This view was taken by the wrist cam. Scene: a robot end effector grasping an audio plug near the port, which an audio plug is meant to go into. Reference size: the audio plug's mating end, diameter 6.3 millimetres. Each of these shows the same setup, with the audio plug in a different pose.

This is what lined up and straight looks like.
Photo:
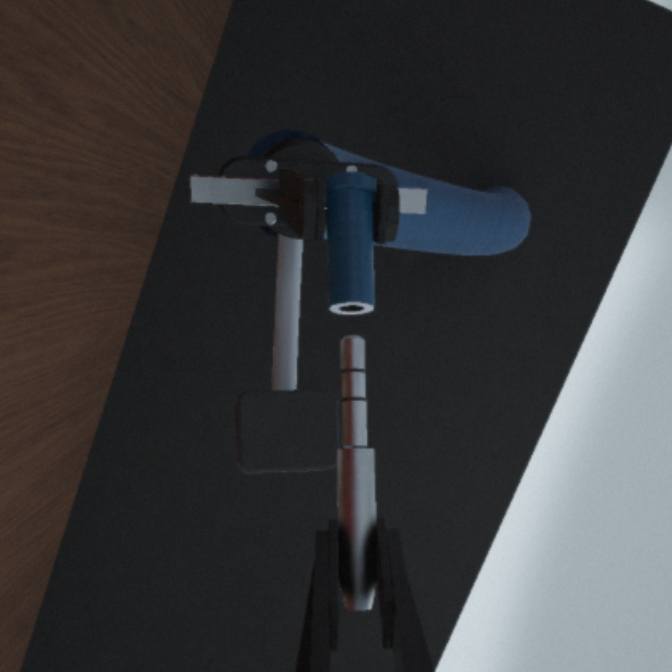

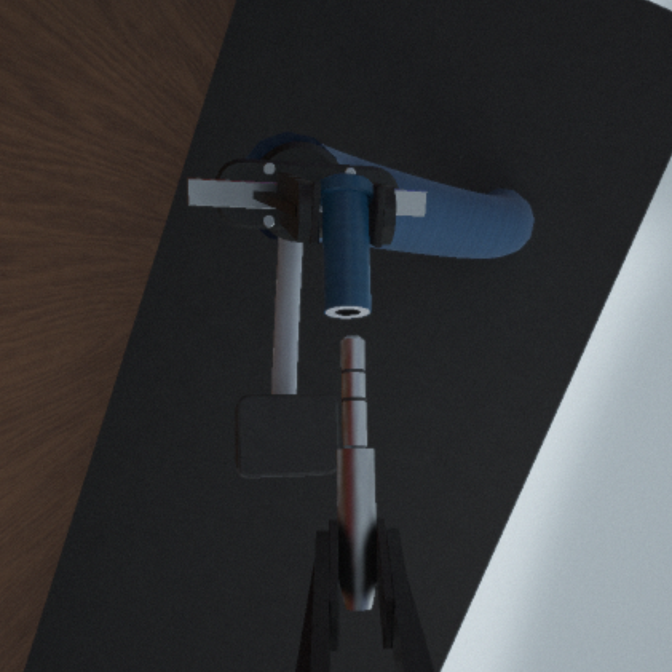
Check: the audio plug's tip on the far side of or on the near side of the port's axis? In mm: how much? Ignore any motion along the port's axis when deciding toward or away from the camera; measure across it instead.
3.2 mm to the far side

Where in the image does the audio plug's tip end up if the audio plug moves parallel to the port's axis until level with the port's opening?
(351, 315)

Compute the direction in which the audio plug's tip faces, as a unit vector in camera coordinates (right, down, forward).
[-0.03, -0.99, 0.15]

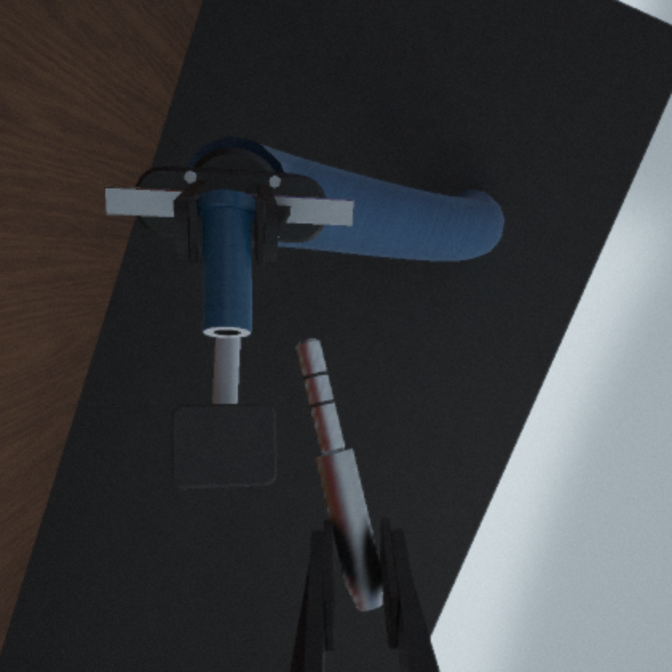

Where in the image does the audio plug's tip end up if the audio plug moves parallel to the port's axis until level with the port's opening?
(306, 332)

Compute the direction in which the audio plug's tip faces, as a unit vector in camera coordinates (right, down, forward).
[-0.23, -0.97, 0.04]

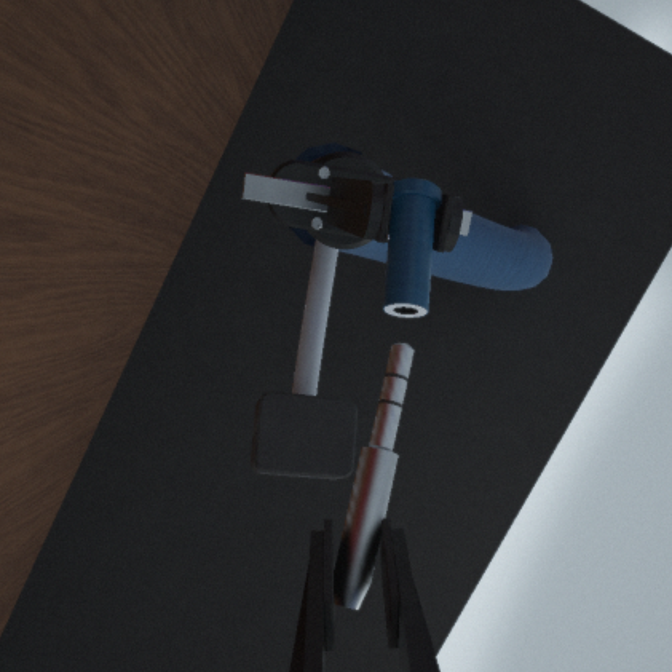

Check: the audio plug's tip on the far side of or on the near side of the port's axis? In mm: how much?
1.9 mm to the far side

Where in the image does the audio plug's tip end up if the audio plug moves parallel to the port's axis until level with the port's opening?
(405, 312)

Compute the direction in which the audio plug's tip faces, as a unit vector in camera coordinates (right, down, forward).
[0.22, -0.95, 0.22]

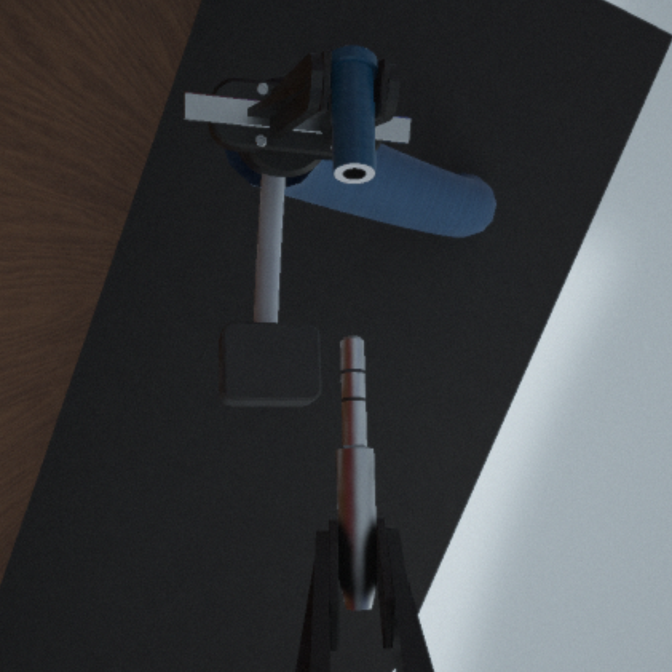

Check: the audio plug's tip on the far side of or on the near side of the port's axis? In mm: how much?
4.1 mm to the near side

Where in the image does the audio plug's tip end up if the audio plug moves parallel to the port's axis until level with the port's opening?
(347, 166)

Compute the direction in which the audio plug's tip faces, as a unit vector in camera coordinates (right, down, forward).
[-0.03, -0.99, 0.16]

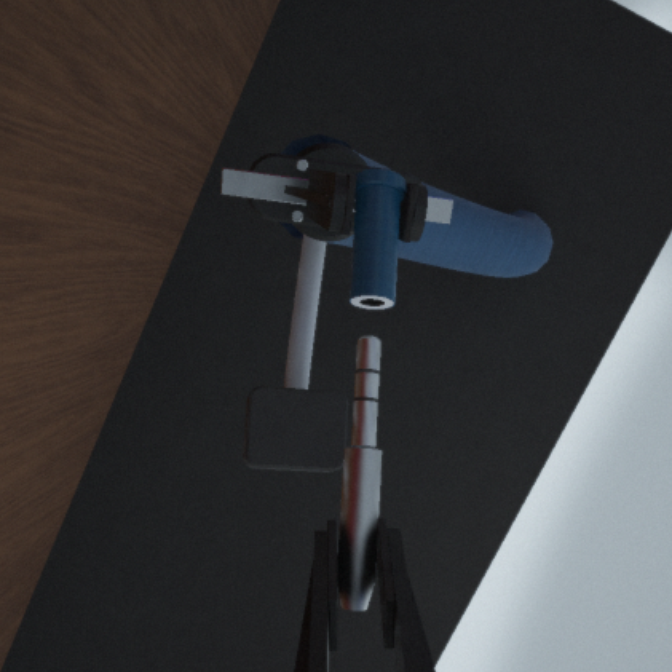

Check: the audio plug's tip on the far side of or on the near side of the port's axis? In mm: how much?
1.3 mm to the near side

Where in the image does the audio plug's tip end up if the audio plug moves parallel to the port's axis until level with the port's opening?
(371, 301)

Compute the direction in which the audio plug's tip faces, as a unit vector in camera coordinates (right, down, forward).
[0.05, -0.99, 0.15]

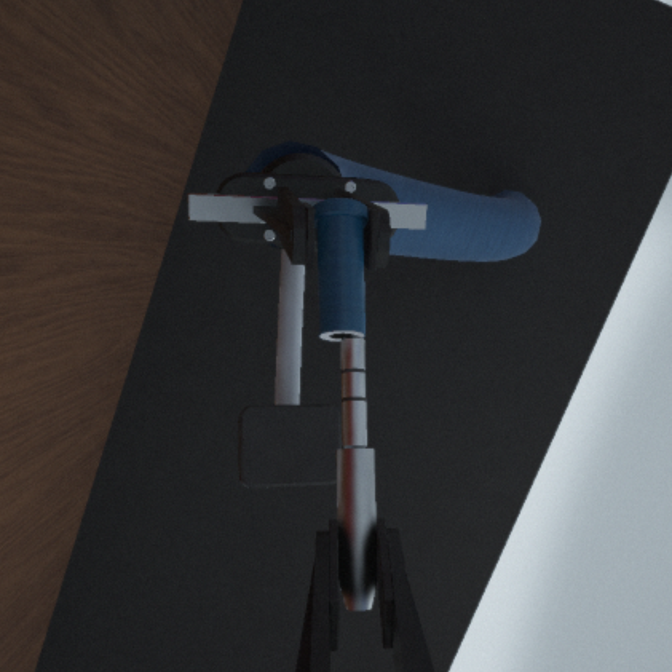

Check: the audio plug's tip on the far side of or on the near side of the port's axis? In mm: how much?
1.0 mm to the far side

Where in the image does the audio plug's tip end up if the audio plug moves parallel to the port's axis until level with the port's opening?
(352, 336)

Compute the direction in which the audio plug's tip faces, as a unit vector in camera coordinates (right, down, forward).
[-0.03, -0.99, 0.13]

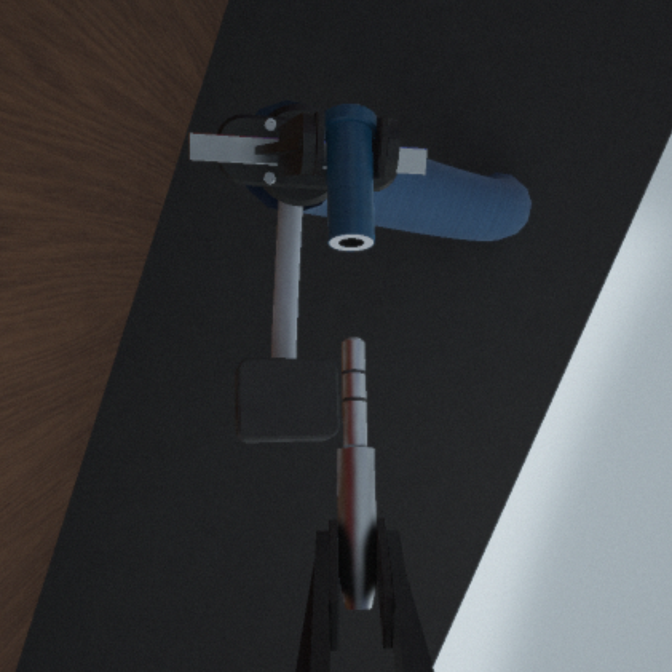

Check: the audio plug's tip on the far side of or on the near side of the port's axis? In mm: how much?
7.8 mm to the far side

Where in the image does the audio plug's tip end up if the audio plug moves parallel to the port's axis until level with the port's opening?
(350, 253)

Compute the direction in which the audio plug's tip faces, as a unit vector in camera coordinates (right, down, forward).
[-0.03, -0.98, 0.20]
